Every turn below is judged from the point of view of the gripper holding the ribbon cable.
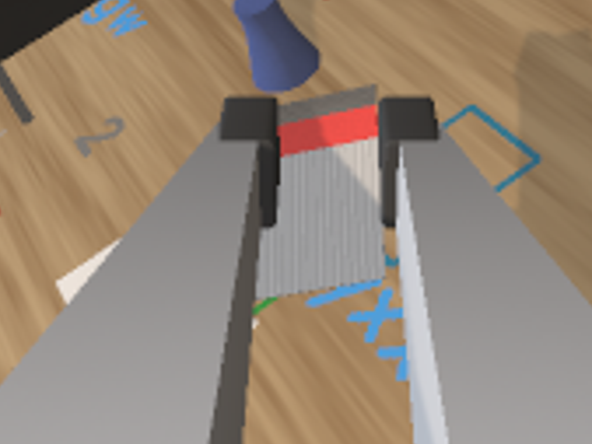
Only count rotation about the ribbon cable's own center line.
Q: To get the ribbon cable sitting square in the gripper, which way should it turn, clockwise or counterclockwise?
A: Clockwise
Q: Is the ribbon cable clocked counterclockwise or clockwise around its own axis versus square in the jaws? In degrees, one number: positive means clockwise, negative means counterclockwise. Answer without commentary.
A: -19
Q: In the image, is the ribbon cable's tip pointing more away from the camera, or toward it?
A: Away
